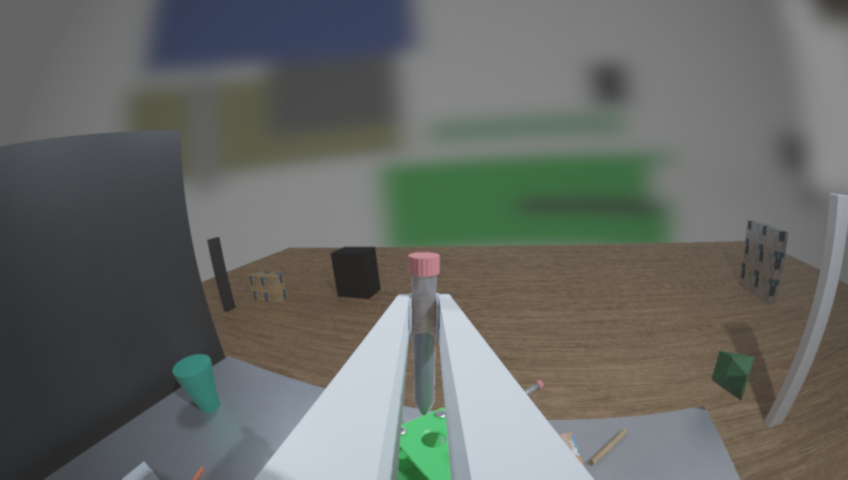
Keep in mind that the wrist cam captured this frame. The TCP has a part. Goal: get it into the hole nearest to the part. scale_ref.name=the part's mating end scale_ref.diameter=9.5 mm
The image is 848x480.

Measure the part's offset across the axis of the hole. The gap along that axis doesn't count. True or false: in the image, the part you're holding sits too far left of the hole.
True
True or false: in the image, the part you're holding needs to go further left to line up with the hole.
False
